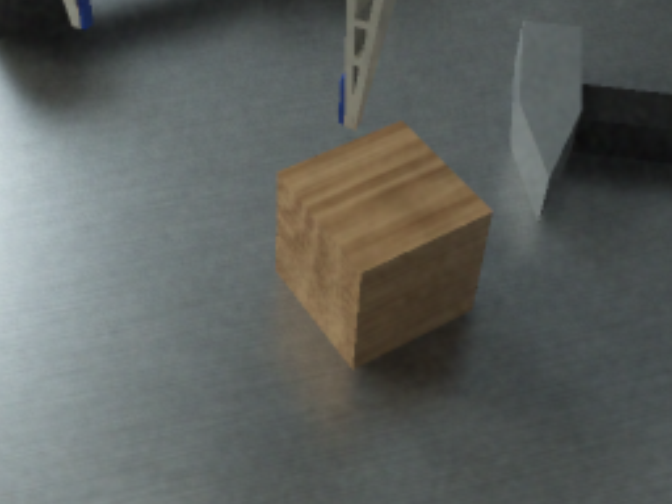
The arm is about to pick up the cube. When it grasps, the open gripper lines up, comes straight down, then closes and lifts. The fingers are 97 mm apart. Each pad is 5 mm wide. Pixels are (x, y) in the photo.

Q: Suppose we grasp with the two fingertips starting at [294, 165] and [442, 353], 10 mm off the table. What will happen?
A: It's held firmly, and lifts cleanly.
